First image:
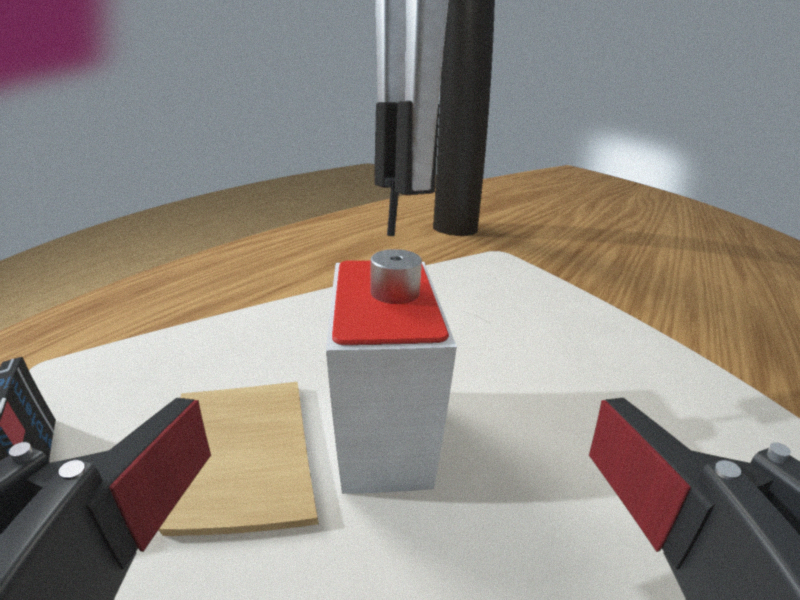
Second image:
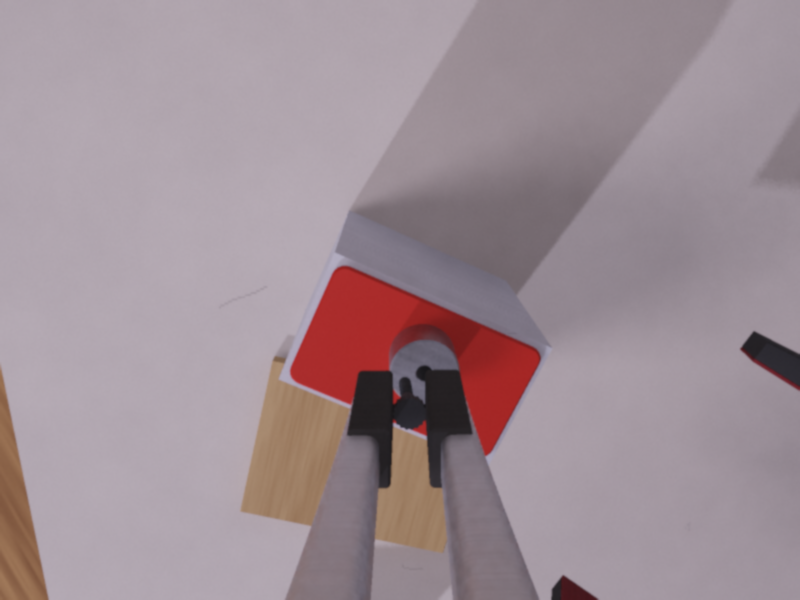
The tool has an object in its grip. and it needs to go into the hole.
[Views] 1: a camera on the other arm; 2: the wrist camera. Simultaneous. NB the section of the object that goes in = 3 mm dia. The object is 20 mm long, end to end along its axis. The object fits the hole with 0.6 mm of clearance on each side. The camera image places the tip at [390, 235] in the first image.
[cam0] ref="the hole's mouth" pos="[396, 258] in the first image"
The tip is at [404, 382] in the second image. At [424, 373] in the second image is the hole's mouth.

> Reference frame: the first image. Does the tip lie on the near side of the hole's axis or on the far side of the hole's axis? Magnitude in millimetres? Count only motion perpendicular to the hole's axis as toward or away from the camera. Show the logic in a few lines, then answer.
The first image: tip at [390, 235], hole at [396, 258]
The second image: tip at [404, 382], hole at [424, 373]
Let g be the gap along the axis, d the offset away from the first image's camera, and s the offset to the right in the first image
s ≈ -2.1 mm
In the first image it looks 7.9 mm out along the axis: 0.93 g + 0.38 d = 7.9
In the second image it looks -5.0 mm across the axis (right is positive): -0.78 d + 0.62 s = -5.0
Solving: g = 6.6 mm, d = 4.7 mm
Final answer: 4.7 mm to the far side
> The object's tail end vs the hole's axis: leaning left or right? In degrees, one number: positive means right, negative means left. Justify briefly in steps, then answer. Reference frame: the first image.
Tip at [390, 235]
10 mm back along its center line: [393, 207]
If it were straight, that would be at [391, 207]
The difference has a component of 1.7 px right
At about 2.95 px/mm, that's 1.7 / 2.95 = 0.6 mm
Its tail end leans asin(0.6 / 10) = 3° that way, so its tip points left
Final answer: 3
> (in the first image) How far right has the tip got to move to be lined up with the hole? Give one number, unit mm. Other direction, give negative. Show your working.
Tip at [390, 235], hole at [396, 258]
Gap along the axis ≈ 6.6 mm
Pushed straight in, it lands at [390, 252]
Its miss has a component of 6.1 px left
Scale that way ≈ 2.86 px/mm
Offset = 6.1 / 2.86 = 2.1 mm
Final answer: 2.1
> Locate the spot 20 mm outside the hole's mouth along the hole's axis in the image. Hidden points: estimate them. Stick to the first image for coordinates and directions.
[398, 201]
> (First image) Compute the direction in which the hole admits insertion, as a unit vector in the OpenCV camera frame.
[-0.04, 0.88, 0.48]
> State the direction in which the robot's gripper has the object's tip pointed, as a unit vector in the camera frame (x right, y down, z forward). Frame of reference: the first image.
[-0.09, 0.88, 0.47]
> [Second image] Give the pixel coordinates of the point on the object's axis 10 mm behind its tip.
[407, 397]
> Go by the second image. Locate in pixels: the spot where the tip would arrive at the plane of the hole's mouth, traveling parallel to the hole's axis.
[404, 372]
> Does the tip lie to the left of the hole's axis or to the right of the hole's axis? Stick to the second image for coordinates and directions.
left
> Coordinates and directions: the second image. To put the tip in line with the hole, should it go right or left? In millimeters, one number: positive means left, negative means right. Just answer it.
-5.0
